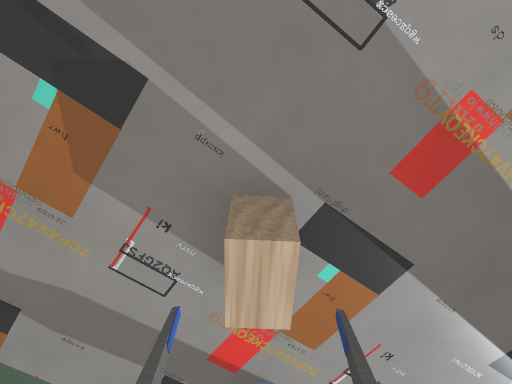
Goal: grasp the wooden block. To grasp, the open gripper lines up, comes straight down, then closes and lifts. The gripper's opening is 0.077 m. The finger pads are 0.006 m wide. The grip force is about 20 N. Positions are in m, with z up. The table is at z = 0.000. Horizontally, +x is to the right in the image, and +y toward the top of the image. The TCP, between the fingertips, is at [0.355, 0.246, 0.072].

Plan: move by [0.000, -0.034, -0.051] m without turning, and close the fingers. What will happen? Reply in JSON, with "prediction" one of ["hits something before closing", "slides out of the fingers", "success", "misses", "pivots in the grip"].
{"prediction": "success"}
